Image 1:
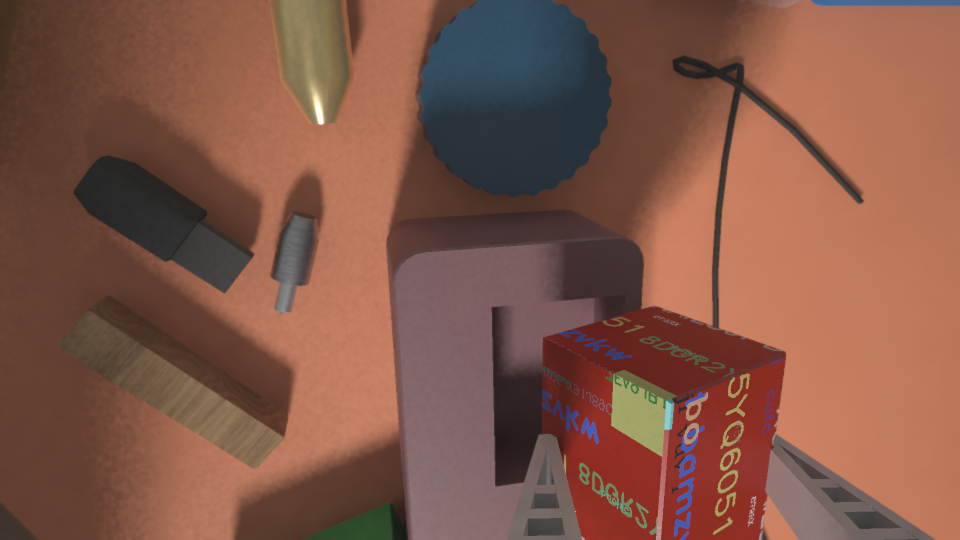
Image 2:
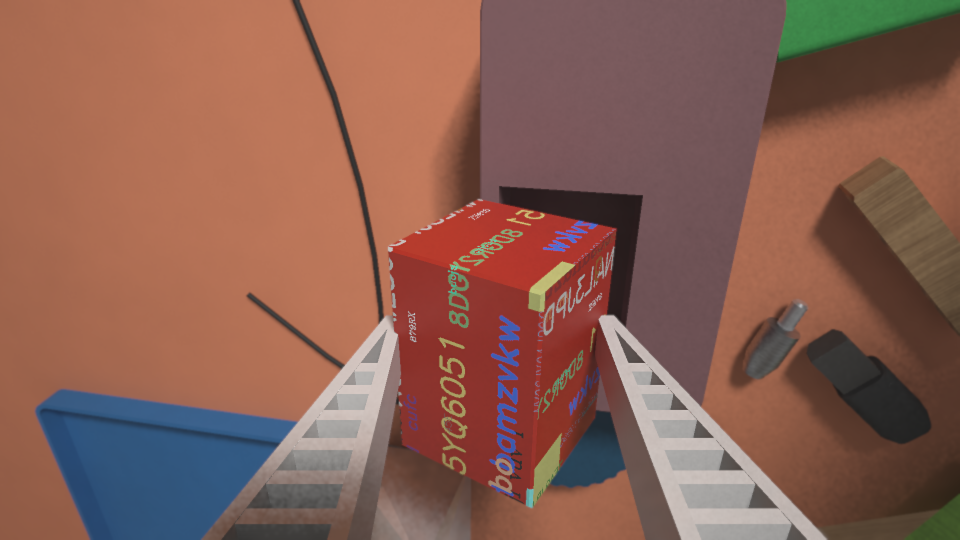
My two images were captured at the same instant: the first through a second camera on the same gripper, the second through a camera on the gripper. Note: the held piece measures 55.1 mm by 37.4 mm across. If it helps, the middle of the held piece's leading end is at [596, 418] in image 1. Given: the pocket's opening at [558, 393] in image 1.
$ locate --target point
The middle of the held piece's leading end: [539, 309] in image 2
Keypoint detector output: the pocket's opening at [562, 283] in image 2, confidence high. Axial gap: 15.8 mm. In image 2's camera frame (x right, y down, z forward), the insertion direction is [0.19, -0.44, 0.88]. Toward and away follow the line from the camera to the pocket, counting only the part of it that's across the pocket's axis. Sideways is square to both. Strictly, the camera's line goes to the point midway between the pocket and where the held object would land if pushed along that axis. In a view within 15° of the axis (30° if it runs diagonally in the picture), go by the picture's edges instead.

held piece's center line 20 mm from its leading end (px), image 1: [656, 454]
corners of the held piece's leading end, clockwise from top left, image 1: [543, 338], [651, 307], [639, 481], [541, 531]
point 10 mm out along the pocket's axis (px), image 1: [570, 410]
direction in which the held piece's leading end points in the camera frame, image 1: [-0.54, -0.23, 0.81]
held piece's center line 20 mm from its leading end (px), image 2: [500, 344]
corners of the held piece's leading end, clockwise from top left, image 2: [482, 201], [614, 229], [593, 413], [481, 370]
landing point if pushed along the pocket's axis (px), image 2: [545, 282]
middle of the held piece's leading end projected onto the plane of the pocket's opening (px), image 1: [575, 390]
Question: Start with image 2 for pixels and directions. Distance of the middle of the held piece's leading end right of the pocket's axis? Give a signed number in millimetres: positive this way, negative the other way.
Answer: -5.1
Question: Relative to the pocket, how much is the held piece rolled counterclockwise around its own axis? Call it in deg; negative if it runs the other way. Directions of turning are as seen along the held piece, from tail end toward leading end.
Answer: 0
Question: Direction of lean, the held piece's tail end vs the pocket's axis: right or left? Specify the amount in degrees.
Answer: 21 degrees left
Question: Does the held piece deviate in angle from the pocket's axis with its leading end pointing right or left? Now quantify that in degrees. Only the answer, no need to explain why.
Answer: 21 degrees right
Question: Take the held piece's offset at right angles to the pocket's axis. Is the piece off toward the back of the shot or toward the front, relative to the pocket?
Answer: Toward the back
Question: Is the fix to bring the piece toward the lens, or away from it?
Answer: Toward the lens, 0.8 mm.
